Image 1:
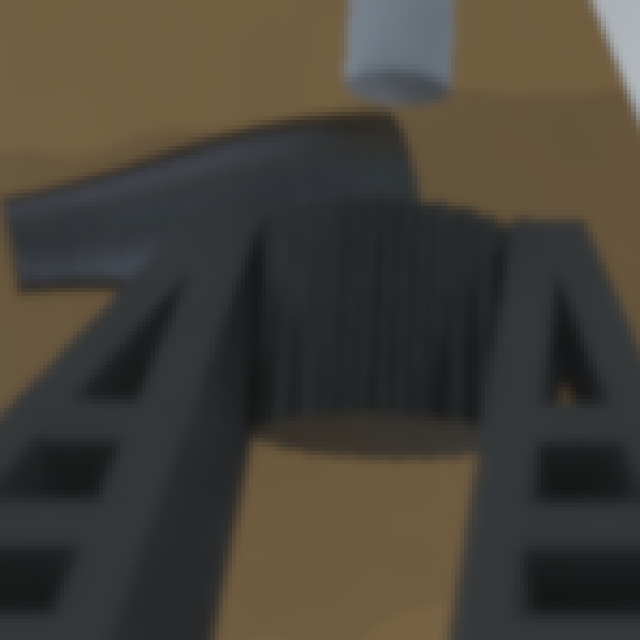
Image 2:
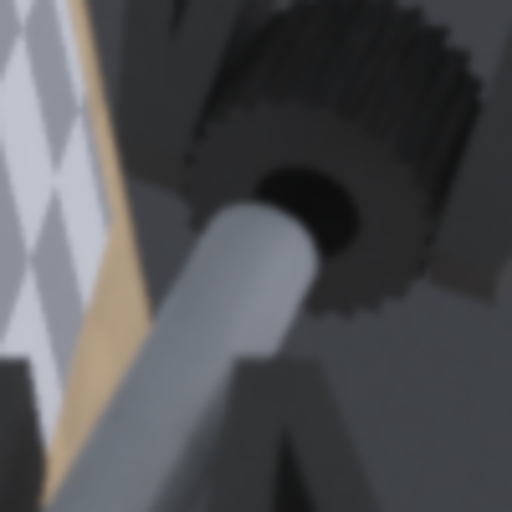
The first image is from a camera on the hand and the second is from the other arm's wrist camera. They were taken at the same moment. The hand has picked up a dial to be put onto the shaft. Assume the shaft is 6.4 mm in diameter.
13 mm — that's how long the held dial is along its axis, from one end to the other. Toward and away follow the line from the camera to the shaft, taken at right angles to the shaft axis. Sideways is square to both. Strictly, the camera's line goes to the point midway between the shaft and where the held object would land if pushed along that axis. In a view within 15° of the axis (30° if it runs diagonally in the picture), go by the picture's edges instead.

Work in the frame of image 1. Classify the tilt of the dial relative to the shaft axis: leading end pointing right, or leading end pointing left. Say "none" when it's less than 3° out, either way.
none

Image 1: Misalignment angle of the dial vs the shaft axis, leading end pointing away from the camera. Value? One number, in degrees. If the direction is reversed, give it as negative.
0

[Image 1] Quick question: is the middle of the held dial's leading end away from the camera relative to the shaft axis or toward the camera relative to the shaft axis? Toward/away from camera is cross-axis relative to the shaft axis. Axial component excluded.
Away

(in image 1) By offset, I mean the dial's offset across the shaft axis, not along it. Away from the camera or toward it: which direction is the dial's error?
Away from the camera.
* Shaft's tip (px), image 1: (398, 87)
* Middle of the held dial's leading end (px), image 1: (390, 233)
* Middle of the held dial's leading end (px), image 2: (306, 212)
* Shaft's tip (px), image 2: (261, 252)
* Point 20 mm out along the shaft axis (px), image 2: (362, 68)
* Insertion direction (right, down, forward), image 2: [-0.24, 0.64, -0.73]
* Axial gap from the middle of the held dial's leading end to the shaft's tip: 8.5 mm
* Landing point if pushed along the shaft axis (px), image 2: (261, 295)
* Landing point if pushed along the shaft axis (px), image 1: (396, 104)
